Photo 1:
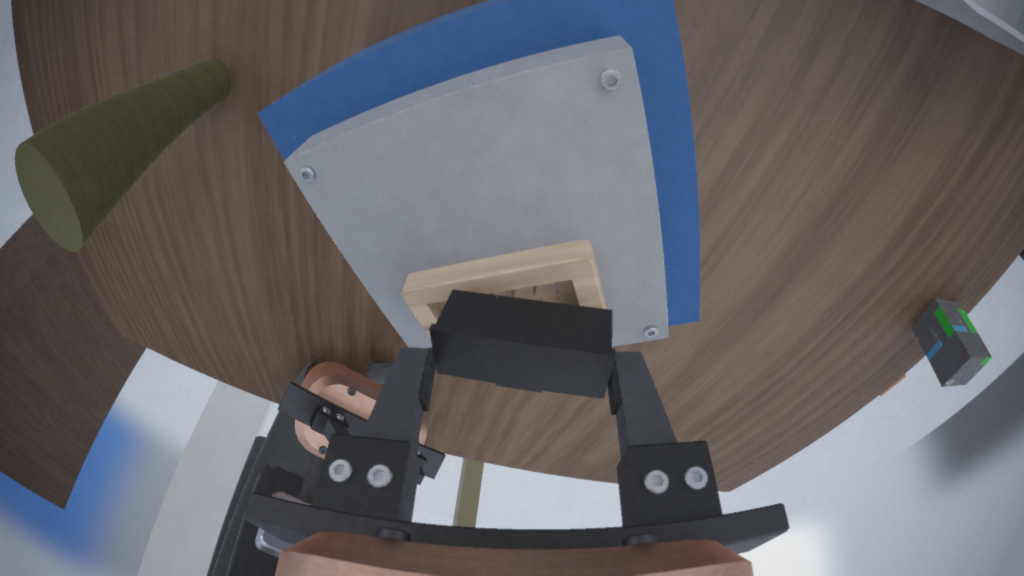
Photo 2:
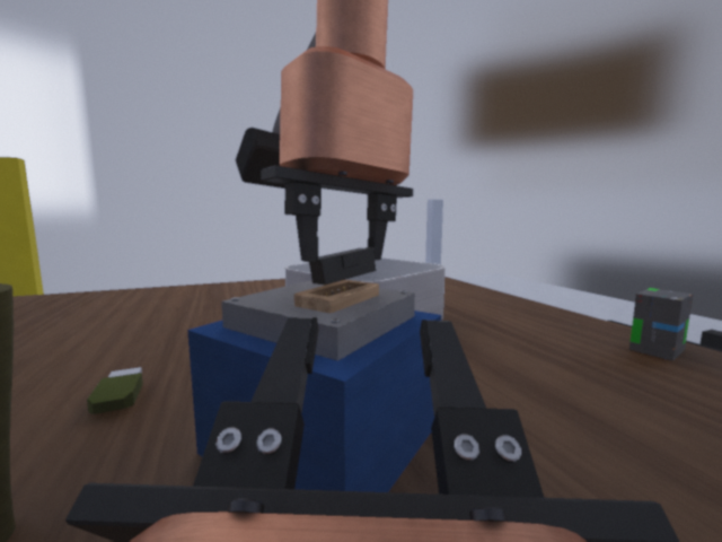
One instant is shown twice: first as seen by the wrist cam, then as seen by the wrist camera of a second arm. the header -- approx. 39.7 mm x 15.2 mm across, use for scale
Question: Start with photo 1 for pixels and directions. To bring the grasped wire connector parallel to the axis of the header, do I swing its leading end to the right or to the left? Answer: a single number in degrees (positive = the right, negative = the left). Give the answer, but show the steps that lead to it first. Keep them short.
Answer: Leading end at (530, 321)
10 mm back along its center line: (523, 349)
If it were straight, that would be at (527, 352)
The difference has a component of 4.9 px to the left
At about 4.3 px/mm, that's 4.9 / 4.3 = 1.1 mm
Its tail end leans asin(1.1 / 10) = 6° that way, so its leading end points to the right
So: -6
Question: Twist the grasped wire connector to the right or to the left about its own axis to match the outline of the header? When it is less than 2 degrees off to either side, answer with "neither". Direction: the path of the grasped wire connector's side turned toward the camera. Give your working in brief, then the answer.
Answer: Across its leading end, its midline runs from (455, 310) to (608, 331)
Matched to the header, that would run from (460, 327) to (608, 313)
So it's rolled about 17° to the right
So: Left
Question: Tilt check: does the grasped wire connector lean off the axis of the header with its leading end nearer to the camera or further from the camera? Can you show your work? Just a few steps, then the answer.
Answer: Leading end at (530, 321)
10 mm back along its center line: (523, 349)
If it were straight, that would be at (527, 352)
The difference has a component of 2.4 px nearer to the camera
At about 2.61 px/mm, that's 2.4 / 2.61 = 0.9 mm
Its tail end leans asin(0.9 / 10) = 5° that way, so its leading end points further from the camera
So: Further
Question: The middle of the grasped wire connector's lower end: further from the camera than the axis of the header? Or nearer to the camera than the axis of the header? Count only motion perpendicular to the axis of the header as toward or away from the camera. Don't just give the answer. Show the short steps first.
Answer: Photo 1: leading end at (530, 321), header at (504, 312)
Photo 2: leading end at (345, 277), header at (339, 288)
Let g be the gap along the axis, d the offset away from photo 1's camera, and s the offset to the right in photo 1
s ≈ 6.8 mm
In photo 1 it looks 1.2 mm out along the axis: 0.74 g + 0.67 d - 0.03 s = 1.2
In photo 2 it looks 6.9 mm out along the axis: 0.98 g - 0.18 d + 0.11 s = 6.9
Solving: g = 5.5 mm, d = -4.0 mm
So: Nearer
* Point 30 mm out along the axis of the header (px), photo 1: (490, 411)
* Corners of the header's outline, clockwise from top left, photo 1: (426, 304), (572, 279), (583, 320), (449, 339)
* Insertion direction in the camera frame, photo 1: [0.09, -0.69, 0.72]
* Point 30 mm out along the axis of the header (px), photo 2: (339, 238)
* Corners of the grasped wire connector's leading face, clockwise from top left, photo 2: (312, 283), (361, 270), (376, 271), (325, 285)
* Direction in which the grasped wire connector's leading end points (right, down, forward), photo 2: [0.14, 0.98, 0.14]
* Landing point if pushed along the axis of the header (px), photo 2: (345, 285)
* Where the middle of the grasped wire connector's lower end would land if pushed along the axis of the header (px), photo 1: (531, 305)
